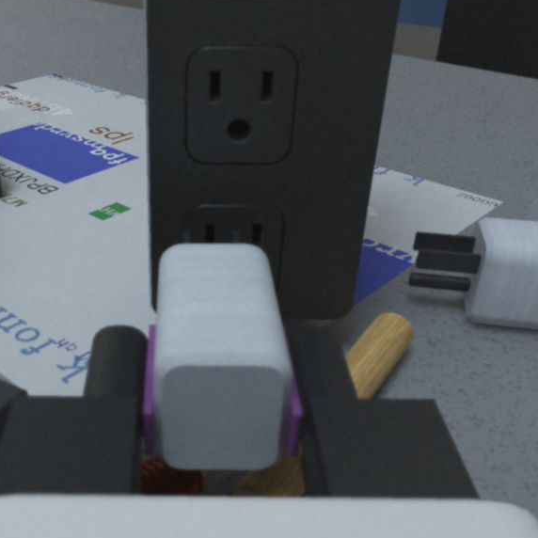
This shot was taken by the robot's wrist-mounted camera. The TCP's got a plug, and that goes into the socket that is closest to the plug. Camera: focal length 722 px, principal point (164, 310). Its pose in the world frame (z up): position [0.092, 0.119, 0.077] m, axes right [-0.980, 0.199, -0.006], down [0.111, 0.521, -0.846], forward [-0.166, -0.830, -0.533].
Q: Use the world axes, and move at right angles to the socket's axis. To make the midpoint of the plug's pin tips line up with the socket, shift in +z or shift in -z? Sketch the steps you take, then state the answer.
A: Move right ≈ 6.3 mm, along [-0.97, 0.22, 0.12]
Move away from the camera ≈ 2.7 mm, along [-0.12, 0.03, -0.99]
z: 6.3 × 0.12 + 2.7 × -0.99 = -1.9 mm
Answer: -z

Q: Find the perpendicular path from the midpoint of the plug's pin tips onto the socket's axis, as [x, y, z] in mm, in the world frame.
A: [-6.4, 1.4, -2.0]

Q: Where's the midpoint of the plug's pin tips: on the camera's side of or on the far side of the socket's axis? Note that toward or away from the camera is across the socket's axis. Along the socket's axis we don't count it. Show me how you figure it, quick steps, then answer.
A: Tip at (210, 258), socket at (232, 253)
Gap along the axis ≈ 6.6 mm
Pushed straight in, it lands at (209, 247)
Its miss has a component of 8.8 px towards the camera
Scale that way ≈ 3.21 px/mm
Offset = 8.8 / 3.21 = 2.7 mm
Answer: camera's side

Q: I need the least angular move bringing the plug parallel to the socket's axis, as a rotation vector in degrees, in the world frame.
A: [0, 0, 0]
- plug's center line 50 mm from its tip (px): (217, 371)
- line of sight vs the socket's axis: 28°
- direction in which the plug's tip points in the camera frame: [0.02, -0.53, 0.84]
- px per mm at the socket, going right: 3.6
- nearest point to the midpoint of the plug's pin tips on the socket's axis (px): (234, 264)
